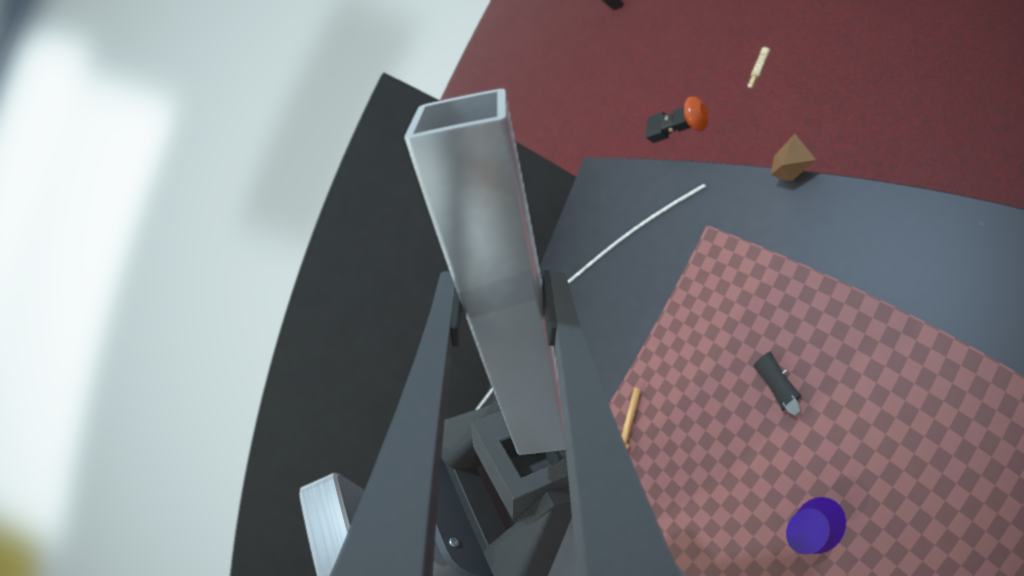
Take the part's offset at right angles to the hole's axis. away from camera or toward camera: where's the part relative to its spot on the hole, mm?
toward camera, 3.1 mm
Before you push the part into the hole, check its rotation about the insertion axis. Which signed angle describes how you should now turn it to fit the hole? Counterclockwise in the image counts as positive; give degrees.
+25°
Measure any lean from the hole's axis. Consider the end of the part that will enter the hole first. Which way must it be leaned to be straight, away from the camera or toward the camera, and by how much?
Toward the camera, 5°
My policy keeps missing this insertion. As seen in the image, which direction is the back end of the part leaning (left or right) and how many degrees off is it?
Left, 10 degrees
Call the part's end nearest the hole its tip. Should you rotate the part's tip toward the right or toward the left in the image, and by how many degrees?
Toward the left, 10°
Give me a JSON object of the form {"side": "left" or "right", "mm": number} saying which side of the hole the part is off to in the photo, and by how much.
{"side": "right", "mm": 3.0}
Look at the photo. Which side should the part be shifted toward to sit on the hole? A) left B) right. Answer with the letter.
A
